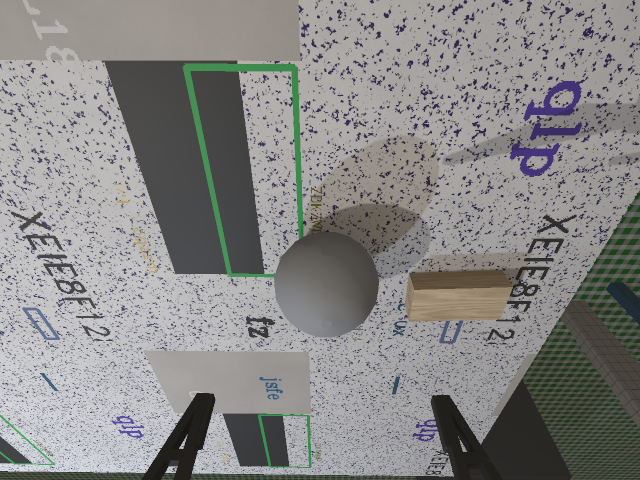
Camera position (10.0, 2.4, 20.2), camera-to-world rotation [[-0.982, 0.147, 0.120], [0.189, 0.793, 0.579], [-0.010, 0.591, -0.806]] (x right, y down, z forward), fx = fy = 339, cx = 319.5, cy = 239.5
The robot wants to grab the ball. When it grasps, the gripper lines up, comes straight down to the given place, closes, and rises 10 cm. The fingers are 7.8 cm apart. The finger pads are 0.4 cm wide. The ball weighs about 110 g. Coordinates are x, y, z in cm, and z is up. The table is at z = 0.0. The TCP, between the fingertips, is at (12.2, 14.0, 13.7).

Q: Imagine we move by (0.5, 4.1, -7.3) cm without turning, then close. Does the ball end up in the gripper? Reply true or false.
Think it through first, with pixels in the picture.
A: Open fingertips: (264, 316) and (392, 317)
Their height above the table: 6.4 cm
Way in: clear.
The fingers overlap it by 0.6 cm from their tips.
They meet a corner or a slope.
That's too steep for friction to hold.
Answer: false
